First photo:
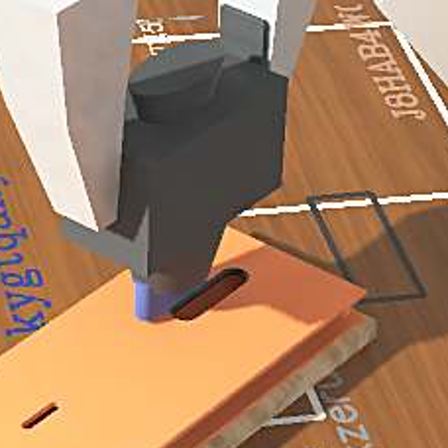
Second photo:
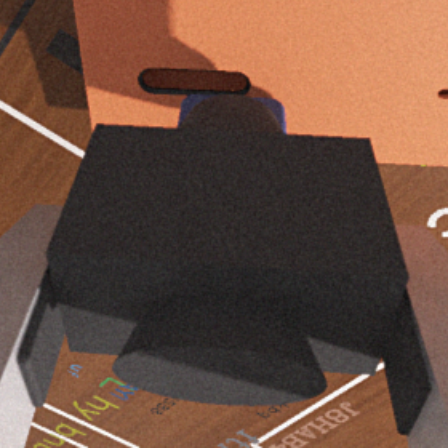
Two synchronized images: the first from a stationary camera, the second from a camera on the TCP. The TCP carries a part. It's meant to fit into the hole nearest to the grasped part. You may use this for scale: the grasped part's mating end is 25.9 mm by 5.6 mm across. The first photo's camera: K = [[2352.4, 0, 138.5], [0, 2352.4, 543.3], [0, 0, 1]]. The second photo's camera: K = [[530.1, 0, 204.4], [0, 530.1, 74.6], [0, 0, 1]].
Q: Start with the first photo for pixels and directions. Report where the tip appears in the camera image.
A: (170, 298)

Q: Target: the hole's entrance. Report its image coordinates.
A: (210, 293)

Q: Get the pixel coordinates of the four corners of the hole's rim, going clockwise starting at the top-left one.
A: (169, 312), (231, 267), (249, 276), (187, 320)

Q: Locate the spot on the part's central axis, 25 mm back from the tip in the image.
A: (172, 216)

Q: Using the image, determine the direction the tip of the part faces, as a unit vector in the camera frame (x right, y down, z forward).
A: [-0.02, 0.75, 0.66]

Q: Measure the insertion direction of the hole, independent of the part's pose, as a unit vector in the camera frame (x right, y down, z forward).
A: [-0.01, 0.75, 0.66]

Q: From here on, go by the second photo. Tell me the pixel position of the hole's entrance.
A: (194, 82)

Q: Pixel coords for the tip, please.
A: (232, 104)

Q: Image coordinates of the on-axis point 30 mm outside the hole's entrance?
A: (181, 166)

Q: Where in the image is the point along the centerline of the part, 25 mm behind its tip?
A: (229, 175)

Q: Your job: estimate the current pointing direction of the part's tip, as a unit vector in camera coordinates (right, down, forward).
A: [0.08, -0.55, 0.83]

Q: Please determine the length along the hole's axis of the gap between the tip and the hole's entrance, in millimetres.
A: 1.4

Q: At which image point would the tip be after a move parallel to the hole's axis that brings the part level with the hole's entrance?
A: (232, 101)

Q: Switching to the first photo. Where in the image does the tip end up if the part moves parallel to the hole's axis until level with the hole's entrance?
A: (170, 303)

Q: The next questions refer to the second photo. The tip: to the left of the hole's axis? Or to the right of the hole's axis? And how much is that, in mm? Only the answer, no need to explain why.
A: 10.1 mm right

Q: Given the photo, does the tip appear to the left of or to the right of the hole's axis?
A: right

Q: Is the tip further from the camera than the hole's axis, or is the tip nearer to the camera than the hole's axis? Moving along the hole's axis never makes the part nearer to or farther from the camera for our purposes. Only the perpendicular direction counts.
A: further

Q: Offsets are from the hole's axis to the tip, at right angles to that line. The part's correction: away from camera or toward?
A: Toward the camera.

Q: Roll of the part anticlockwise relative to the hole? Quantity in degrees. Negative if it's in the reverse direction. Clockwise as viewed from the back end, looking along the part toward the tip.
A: 0

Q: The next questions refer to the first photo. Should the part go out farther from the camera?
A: Yes

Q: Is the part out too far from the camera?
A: No
